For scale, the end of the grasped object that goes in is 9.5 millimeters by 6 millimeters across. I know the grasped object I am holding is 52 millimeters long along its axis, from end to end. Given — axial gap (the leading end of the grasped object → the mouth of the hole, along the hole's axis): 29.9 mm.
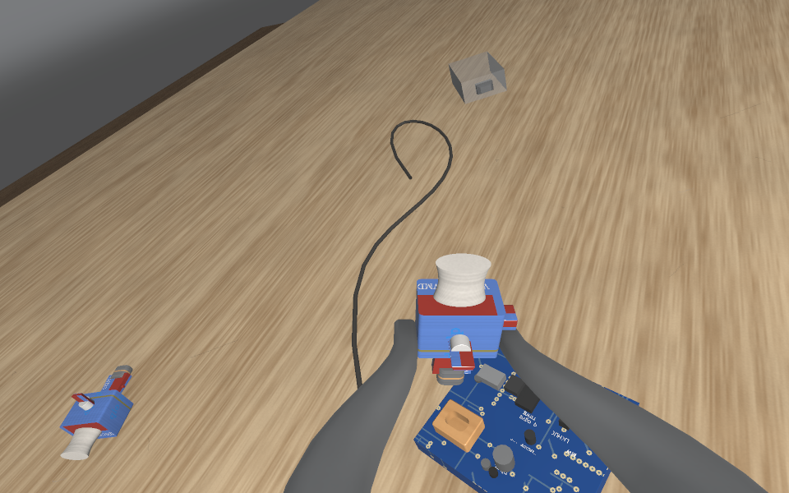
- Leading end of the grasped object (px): (449, 378)
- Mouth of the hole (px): (456, 420)
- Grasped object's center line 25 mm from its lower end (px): (455, 329)
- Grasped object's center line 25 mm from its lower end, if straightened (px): (434, 335)
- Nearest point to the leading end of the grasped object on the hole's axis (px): (441, 380)
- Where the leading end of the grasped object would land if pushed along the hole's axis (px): (464, 419)
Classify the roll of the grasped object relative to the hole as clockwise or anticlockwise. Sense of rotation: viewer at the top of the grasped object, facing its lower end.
Anticlockwise
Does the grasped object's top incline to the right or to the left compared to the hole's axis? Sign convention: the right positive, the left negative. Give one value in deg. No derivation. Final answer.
17
